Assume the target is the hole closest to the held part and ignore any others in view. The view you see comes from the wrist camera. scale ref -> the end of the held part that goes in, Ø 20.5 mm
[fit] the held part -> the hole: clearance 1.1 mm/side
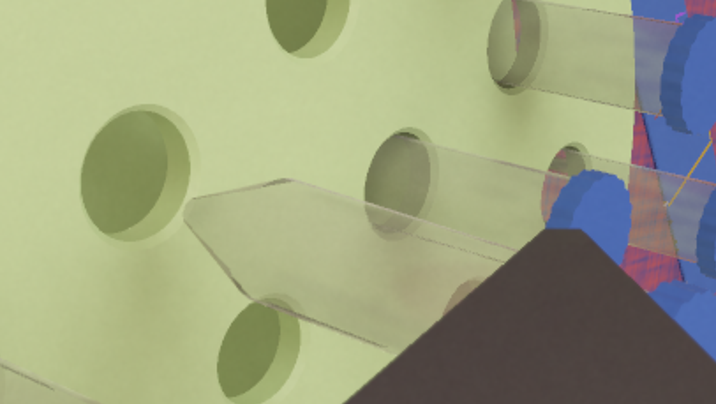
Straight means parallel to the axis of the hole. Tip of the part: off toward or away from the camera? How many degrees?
Toward, 2°
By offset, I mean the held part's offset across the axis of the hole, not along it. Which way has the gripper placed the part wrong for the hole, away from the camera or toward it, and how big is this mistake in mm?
Away from the camera, 1.2 mm.
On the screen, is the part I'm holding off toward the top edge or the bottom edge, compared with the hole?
bottom
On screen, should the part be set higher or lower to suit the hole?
higher
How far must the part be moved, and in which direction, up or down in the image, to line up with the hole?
2.8 mm up
